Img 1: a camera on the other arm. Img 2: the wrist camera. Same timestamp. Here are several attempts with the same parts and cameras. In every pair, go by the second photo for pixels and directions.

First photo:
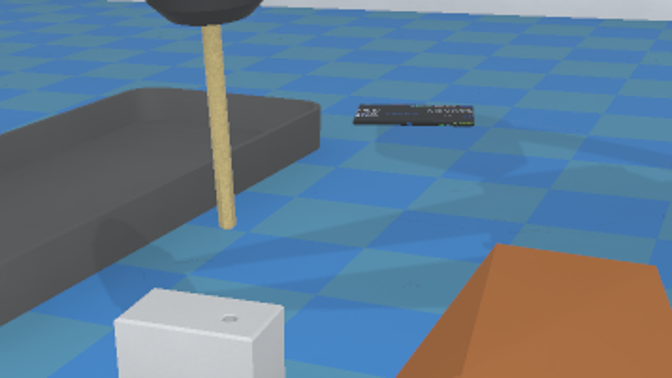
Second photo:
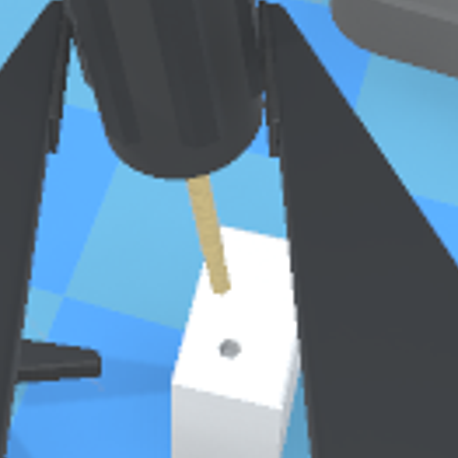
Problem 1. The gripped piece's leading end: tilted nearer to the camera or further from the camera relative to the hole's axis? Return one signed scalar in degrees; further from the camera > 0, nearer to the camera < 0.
-1
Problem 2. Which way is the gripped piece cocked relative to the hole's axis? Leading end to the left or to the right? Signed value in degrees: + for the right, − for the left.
8
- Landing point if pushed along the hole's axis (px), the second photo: [218, 350]

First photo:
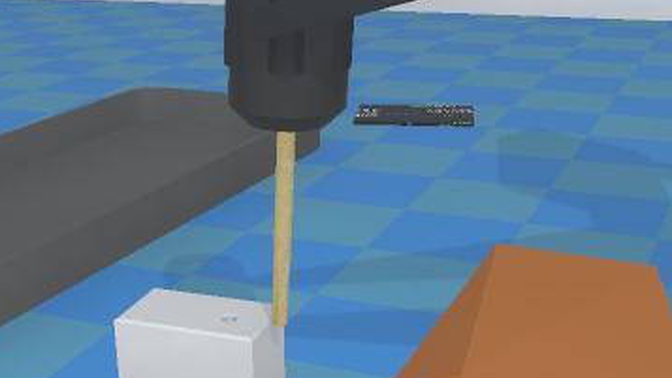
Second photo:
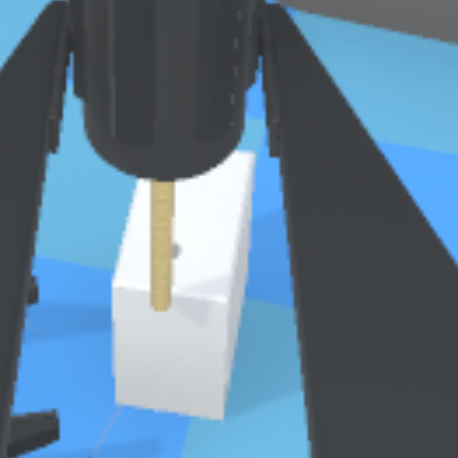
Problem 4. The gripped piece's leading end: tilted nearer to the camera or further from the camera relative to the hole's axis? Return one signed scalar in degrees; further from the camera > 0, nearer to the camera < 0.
2
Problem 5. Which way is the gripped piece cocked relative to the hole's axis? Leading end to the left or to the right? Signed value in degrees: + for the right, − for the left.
0
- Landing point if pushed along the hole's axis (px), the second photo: [160, 305]

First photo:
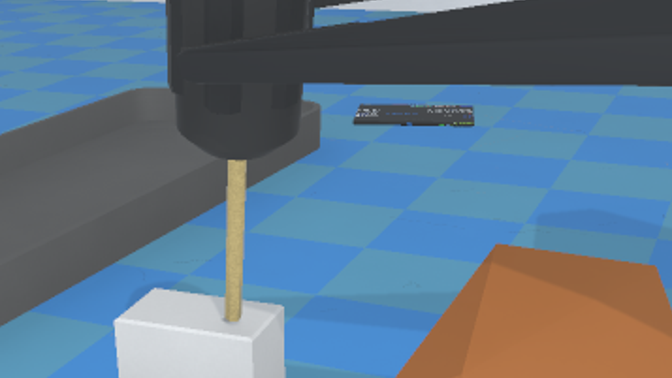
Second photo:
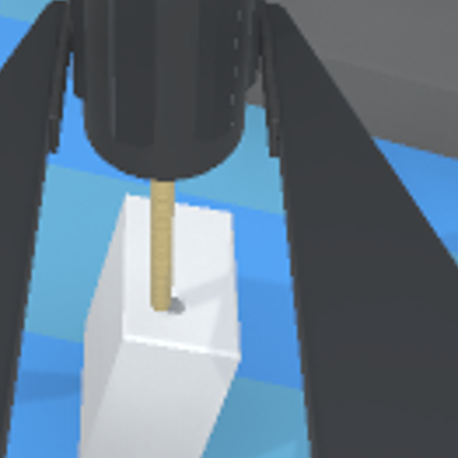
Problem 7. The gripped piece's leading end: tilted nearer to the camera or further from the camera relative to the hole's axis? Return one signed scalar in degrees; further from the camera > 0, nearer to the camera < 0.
12
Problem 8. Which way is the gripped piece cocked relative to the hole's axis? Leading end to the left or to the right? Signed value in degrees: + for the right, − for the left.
10
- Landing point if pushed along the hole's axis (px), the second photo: [158, 310]
